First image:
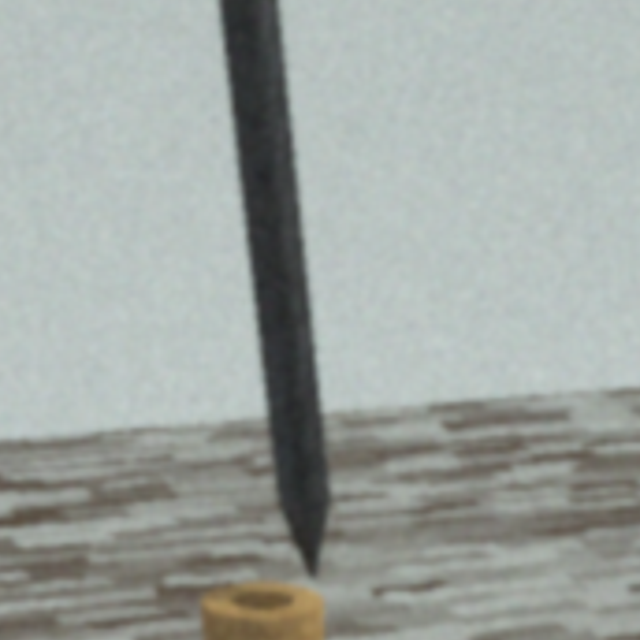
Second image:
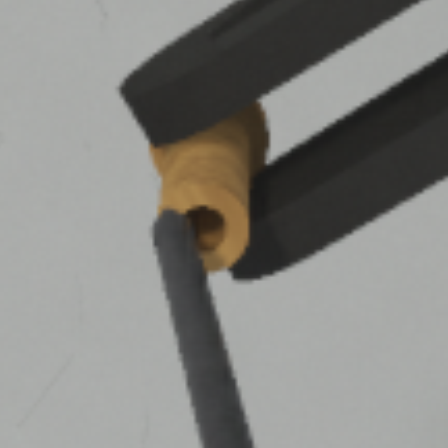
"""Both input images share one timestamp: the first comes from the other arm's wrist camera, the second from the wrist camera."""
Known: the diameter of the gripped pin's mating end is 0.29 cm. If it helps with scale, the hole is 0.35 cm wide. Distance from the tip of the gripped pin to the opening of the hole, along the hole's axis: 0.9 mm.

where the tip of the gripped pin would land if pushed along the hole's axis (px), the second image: (167, 206)
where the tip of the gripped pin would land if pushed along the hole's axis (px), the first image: (312, 593)
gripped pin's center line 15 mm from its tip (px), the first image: (282, 302)
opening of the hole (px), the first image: (263, 600)
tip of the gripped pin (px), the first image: (312, 576)
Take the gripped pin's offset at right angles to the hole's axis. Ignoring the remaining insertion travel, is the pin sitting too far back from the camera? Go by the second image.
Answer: No.
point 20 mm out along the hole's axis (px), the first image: (263, 217)
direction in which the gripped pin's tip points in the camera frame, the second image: [-0.15, -0.51, 0.85]
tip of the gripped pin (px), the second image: (166, 209)
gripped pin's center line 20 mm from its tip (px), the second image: (194, 318)
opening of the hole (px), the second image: (202, 229)
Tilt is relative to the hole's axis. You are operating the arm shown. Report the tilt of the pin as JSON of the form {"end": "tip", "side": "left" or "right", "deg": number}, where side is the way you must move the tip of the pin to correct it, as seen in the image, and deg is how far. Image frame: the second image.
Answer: {"end": "tip", "side": "right", "deg": 7.4}
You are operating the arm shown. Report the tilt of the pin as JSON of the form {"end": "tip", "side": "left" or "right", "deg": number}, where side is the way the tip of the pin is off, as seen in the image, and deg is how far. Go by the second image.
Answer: {"end": "tip", "side": "left", "deg": 7.4}
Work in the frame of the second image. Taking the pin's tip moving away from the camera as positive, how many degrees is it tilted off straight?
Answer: -3.0°
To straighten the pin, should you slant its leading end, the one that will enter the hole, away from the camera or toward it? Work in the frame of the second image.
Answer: away
